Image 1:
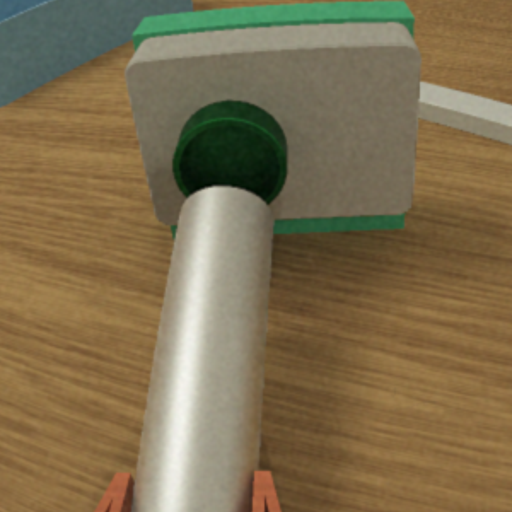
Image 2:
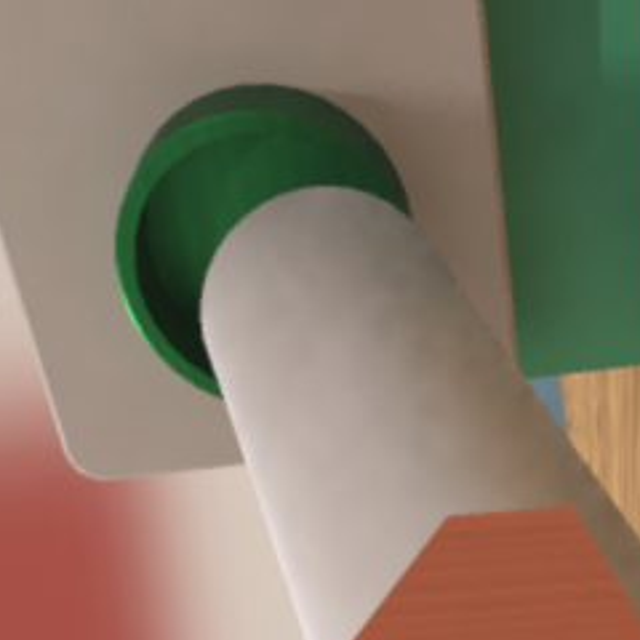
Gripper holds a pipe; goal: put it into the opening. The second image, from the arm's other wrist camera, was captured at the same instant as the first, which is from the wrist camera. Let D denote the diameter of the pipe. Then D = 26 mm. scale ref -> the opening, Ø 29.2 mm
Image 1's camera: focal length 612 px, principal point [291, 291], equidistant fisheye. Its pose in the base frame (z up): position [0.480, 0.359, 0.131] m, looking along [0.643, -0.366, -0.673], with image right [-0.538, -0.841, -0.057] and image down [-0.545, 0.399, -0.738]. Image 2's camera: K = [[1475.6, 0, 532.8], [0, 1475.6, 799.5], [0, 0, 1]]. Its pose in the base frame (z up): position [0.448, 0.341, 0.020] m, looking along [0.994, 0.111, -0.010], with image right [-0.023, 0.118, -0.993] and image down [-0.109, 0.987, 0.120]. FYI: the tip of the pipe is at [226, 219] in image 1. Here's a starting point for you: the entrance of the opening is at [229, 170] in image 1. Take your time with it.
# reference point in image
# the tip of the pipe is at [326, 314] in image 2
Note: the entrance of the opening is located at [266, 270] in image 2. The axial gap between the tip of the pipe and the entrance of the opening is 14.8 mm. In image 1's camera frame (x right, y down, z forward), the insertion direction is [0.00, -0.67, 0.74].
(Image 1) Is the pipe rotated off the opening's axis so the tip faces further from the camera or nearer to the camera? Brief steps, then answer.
If it were straight, the pipe would be seen about 36° from end-on
It's seen about 48° from end-on
Its rear end leans 48 - 36 = 12° further from the camera, so its tip points nearer to the camera
=> nearer

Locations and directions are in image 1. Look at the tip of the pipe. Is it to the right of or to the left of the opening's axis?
right

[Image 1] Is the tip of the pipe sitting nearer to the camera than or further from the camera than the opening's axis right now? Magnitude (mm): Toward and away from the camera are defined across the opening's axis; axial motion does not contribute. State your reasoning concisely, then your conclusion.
Image 1: tip at [226, 219], opening at [229, 170]
Image 2: tip at [326, 314], opening at [266, 270]
Let g be the gap along the axis, d the offset away from image 1's camera, and s the offset to the right in image 1
s ≈ 1.4 mm
In image 1 it looks 13.6 mm out along the axis: 0.52 g + 0.85 d - 0.01 s = 13.6
In image 2 it looks 6.8 mm across the axis (right is positive): 0.99 d - 0.12 s = 6.8
Solving: g = 14.7 mm, d = 7.0 mm
=> further, 7.0 mm
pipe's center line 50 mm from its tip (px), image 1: [206, 382]
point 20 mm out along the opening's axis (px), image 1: [223, 209]
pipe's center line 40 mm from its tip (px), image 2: [416, 490]
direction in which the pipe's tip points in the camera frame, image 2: [-0.29, -0.62, 0.73]
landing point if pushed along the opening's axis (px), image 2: [330, 266]
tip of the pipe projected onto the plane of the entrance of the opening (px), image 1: [230, 190]
